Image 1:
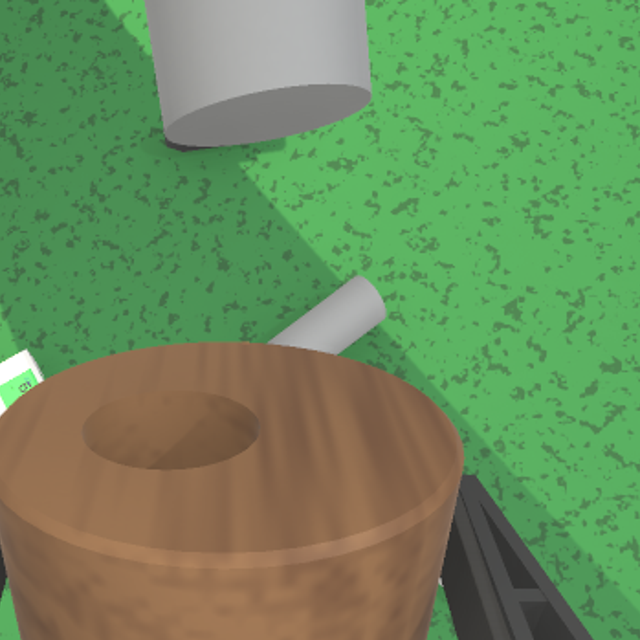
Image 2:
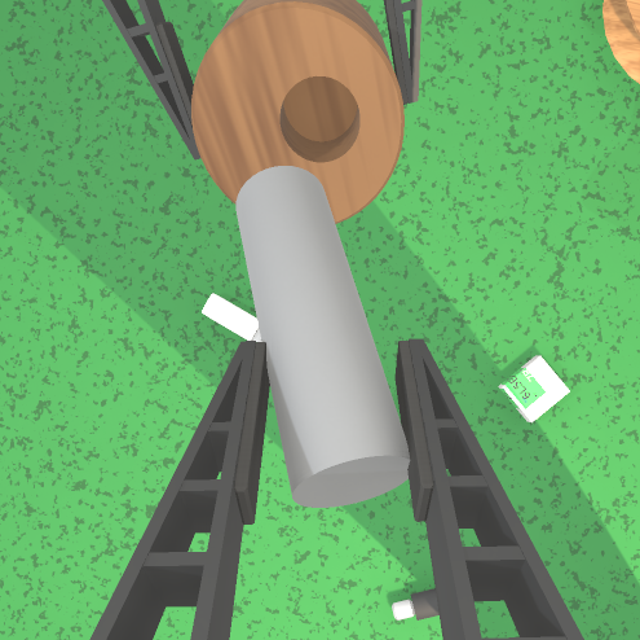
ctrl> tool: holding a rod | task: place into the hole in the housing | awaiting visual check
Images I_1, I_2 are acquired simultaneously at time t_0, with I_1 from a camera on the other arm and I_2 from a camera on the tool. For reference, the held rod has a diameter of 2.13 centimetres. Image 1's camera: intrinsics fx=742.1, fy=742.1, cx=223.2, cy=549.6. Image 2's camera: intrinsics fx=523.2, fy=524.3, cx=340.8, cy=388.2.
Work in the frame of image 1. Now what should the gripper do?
Swing the rod's back end 8.2 degrees to the right and 17.8 degrees nearer to the camera, pivoting on its tip. Shift the rod 10.8 mm to the left and 6.0 mm nearer to the camera. Then guide it straight in.
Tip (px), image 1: (266, 118)
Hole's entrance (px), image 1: (171, 426)
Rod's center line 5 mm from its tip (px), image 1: (260, 63)
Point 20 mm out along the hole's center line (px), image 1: (163, 253)
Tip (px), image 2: (281, 205)
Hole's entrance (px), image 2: (320, 121)
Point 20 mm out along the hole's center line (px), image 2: (319, 149)
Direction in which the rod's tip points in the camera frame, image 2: [-0.23, -0.84, 0.49]
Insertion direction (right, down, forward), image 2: [-0.02, -0.70, 0.72]
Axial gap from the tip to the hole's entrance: 31.7 mm
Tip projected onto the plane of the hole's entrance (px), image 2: (288, 154)
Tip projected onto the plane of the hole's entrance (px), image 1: (258, 404)
